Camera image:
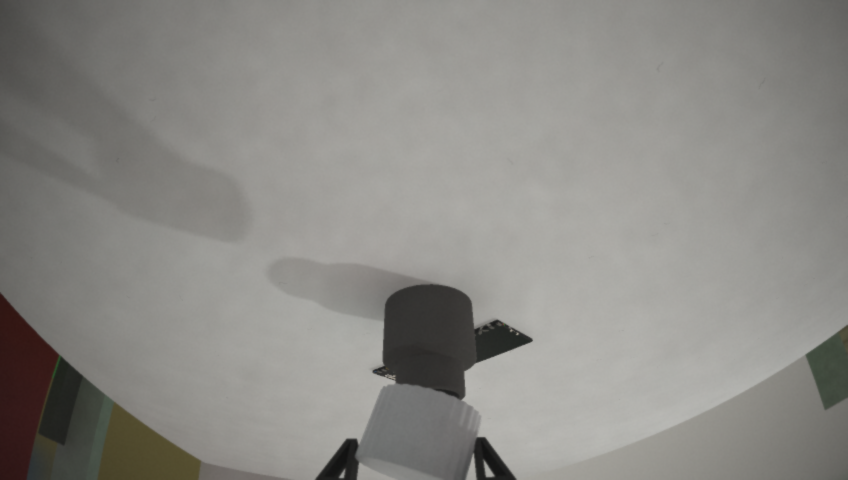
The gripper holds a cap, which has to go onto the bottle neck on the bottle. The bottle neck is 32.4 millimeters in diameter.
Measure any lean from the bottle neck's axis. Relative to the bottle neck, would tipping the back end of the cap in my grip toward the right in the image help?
Yes
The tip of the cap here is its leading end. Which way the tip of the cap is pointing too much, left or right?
It points too much to the right.
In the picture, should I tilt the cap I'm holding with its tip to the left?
Yes
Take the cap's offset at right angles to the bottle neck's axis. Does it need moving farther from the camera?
Yes.
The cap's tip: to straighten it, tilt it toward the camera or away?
Toward, by 3.5°.
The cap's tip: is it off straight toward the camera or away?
Away, by 3.5°.
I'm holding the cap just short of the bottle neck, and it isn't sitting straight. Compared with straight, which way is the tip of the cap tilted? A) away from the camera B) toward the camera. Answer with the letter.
A
